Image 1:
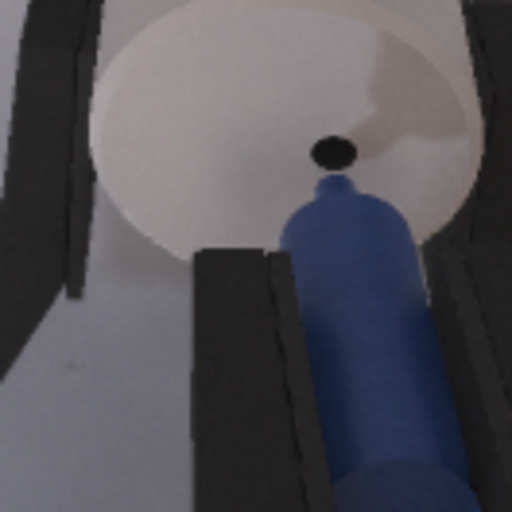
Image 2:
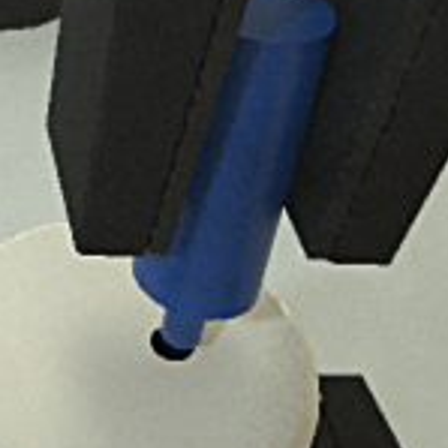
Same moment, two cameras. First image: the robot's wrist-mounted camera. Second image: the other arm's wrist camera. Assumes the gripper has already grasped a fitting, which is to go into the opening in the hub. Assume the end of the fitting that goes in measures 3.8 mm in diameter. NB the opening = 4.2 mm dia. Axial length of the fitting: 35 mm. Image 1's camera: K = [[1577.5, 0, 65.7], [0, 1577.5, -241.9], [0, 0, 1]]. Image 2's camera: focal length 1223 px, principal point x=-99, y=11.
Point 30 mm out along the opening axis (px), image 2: x=220, y=102
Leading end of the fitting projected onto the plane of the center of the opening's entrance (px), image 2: x=176, y=355
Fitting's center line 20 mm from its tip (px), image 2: x=222, y=161
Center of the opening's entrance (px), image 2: x=172, y=343

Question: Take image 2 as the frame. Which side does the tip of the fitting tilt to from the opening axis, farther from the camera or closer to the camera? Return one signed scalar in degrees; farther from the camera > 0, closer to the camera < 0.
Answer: -7
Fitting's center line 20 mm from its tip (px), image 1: x=366, y=356
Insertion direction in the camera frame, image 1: [0.10, -0.49, 0.87]

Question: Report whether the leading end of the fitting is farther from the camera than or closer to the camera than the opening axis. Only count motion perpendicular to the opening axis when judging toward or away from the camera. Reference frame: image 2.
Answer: Closer

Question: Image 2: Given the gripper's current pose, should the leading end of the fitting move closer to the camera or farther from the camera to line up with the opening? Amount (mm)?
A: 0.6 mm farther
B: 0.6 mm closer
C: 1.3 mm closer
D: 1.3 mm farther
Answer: D
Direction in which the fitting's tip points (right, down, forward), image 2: [-0.06, 0.86, 0.50]
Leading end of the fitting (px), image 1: x=335, y=190

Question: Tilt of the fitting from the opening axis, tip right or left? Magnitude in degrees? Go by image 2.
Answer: 1° left
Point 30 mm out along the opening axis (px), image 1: x=353, y=437
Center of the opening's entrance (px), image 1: x=334, y=153
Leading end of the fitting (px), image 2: x=180, y=334
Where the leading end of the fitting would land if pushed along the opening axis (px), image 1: x=333, y=165
